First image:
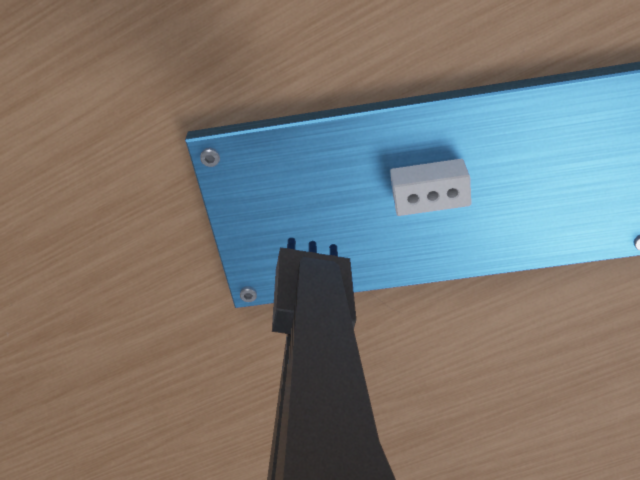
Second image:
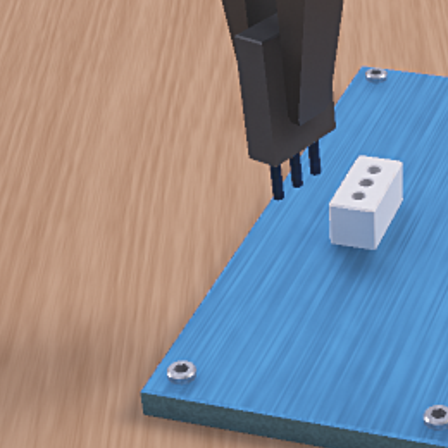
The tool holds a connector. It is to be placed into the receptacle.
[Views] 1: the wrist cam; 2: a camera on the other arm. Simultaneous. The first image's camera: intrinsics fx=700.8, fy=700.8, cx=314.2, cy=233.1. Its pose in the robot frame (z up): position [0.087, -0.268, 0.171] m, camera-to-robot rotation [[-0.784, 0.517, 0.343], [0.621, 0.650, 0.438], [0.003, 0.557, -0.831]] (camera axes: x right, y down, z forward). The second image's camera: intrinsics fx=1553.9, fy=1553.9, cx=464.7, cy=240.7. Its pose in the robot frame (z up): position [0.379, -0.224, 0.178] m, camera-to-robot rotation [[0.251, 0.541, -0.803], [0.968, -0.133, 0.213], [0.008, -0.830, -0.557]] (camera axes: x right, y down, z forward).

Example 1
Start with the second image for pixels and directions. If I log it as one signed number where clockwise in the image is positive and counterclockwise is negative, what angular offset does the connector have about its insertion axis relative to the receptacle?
20°
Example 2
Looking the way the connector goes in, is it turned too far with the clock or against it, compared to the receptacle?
With it
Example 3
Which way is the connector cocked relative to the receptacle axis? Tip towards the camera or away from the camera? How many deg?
2 degrees towards
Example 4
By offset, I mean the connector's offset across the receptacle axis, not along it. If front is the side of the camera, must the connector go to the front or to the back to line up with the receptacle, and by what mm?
To the back, 28.4 mm.
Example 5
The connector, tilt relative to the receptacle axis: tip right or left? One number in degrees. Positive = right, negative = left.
2
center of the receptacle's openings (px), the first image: (432, 196)
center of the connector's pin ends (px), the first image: (312, 244)
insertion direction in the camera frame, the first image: [0.00, -0.56, 0.83]
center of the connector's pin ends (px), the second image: (297, 184)
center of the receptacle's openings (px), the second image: (366, 181)
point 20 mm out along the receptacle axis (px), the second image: (363, 92)
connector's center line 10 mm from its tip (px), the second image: (292, 134)
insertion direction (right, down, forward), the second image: [-0.01, 0.83, 0.56]
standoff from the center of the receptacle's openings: 1.75 cm
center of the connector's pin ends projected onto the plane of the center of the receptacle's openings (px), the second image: (302, 266)
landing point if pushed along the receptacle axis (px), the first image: (312, 205)
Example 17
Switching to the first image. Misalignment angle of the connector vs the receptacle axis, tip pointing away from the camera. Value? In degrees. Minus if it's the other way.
3
